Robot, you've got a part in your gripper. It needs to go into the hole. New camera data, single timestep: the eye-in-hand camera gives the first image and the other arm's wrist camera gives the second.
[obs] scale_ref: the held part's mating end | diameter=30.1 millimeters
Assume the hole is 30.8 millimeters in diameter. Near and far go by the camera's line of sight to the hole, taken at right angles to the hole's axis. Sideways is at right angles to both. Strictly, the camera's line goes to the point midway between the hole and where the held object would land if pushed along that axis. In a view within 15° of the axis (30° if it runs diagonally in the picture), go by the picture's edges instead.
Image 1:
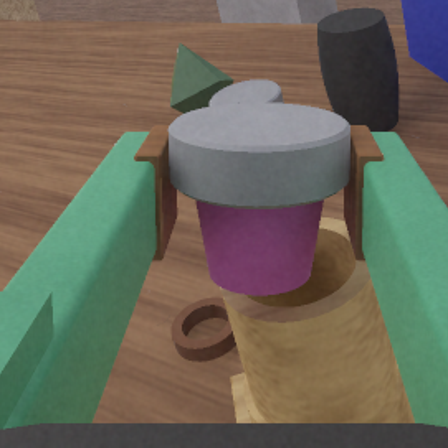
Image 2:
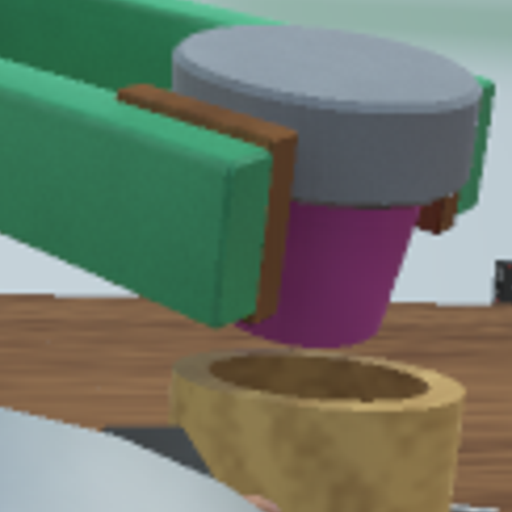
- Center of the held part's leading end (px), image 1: (260, 270)
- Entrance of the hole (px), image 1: (296, 264)
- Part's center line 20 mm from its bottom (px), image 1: (259, 190)
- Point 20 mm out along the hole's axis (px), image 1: (280, 198)
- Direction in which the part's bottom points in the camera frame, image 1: [0.00, 0.99, 0.15]
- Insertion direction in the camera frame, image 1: [0.21, 0.91, 0.35]
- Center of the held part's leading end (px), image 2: (299, 309)
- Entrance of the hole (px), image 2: (318, 376)
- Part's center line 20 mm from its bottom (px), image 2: (316, 177)
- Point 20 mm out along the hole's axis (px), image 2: (329, 228)
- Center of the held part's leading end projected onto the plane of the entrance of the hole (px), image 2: (295, 359)
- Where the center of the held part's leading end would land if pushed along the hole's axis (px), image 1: (266, 294)
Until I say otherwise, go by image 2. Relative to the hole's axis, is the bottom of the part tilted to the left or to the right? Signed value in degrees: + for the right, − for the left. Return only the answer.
-4
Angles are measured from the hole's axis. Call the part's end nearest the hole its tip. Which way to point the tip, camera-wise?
Toward the camera.
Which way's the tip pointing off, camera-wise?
Away from the camera.
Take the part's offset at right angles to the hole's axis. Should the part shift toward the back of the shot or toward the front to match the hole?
Toward the front
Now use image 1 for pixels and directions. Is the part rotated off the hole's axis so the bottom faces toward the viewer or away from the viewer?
Toward
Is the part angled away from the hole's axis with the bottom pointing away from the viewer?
No
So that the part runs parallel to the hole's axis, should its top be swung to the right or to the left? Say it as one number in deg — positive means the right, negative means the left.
-13
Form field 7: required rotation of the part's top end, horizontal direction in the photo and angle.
Left, 13°
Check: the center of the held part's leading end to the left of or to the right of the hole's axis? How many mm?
9 mm left
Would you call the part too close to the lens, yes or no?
Yes
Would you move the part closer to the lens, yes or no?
No
